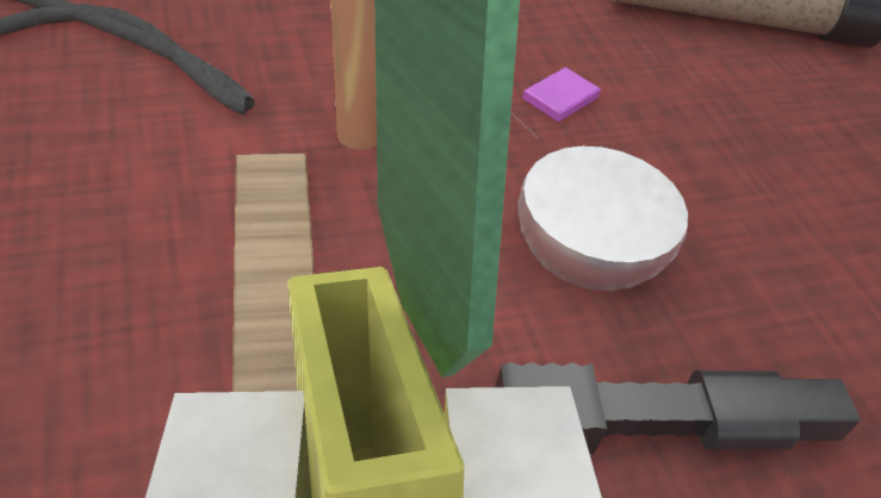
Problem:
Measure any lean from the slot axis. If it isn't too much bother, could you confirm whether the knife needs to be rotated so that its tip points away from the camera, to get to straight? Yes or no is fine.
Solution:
No

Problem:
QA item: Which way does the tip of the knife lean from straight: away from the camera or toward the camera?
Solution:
The tip leans 4° away from the camera.

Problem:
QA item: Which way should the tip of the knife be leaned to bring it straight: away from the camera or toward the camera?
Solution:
The tip should be leaned 4° toward the camera.

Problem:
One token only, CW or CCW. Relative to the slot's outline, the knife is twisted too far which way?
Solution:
CCW

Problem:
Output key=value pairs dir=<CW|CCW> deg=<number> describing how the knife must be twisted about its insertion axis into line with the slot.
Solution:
dir=CW deg=6

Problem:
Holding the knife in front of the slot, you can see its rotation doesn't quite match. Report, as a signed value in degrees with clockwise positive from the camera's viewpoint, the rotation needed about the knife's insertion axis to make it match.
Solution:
+6 degrees

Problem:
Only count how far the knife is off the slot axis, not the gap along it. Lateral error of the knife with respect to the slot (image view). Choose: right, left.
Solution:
Right

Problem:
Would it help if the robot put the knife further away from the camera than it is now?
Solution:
No
